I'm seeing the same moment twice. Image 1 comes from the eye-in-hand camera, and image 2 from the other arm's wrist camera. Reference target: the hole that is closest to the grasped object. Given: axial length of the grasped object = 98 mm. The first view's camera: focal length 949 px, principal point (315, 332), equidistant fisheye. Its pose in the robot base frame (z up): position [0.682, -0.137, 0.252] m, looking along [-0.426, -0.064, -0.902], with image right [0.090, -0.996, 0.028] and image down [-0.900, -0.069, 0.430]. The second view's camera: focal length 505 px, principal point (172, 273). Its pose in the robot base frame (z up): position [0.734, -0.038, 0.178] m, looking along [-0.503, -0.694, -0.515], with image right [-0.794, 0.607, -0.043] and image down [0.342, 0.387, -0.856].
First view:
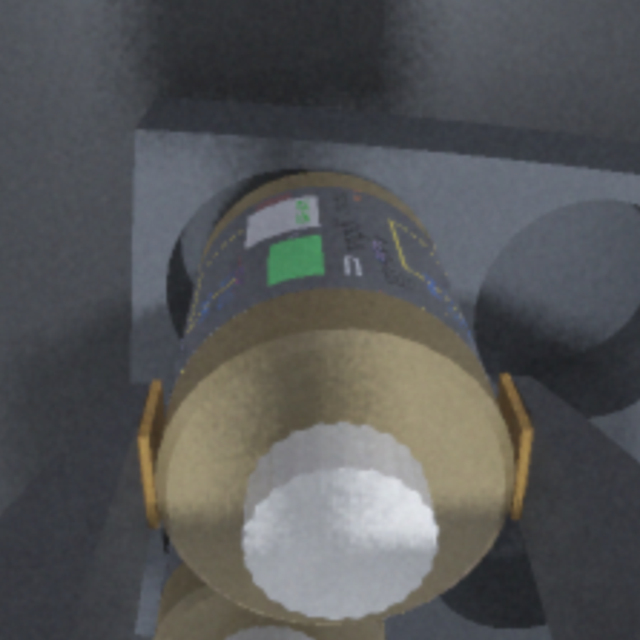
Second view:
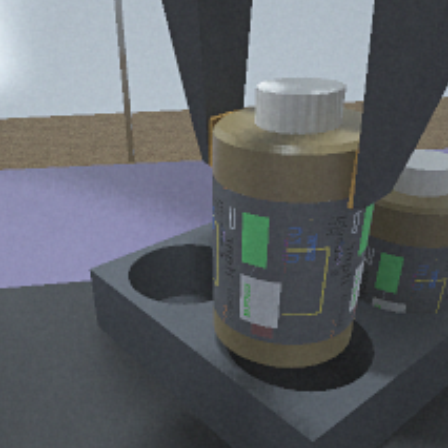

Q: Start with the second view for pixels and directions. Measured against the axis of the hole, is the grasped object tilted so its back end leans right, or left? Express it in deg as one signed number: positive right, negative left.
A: 0
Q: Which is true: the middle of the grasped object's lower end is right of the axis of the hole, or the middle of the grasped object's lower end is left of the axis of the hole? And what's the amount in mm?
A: Left, 7.6 mm
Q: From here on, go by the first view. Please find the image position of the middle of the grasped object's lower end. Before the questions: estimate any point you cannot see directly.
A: (319, 286)
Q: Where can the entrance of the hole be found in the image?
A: (292, 292)
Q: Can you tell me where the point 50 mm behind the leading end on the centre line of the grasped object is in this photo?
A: (327, 388)
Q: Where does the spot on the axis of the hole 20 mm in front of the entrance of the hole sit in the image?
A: (293, 327)
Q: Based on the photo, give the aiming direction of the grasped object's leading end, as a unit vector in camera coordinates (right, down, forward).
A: [-0.03, -0.43, 0.90]
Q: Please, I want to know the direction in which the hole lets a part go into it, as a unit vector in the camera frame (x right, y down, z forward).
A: [-0.03, -0.43, 0.90]
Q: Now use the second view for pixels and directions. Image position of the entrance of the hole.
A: (297, 339)
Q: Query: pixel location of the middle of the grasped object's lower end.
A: (280, 325)
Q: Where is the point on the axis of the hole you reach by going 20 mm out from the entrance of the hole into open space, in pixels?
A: (301, 301)
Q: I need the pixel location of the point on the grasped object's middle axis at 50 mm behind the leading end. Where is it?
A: (289, 219)
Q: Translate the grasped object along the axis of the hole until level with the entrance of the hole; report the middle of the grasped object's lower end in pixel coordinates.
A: (279, 338)
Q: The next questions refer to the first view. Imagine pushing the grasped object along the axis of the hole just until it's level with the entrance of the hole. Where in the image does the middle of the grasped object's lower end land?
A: (318, 276)
